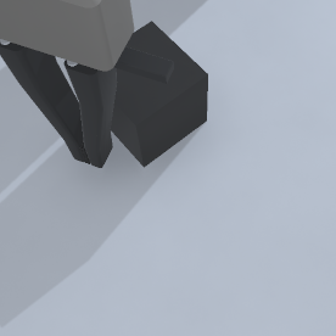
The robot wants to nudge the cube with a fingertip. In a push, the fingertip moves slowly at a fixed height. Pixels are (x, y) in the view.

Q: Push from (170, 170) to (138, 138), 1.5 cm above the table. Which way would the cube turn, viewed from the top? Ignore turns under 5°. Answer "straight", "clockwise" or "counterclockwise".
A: clockwise
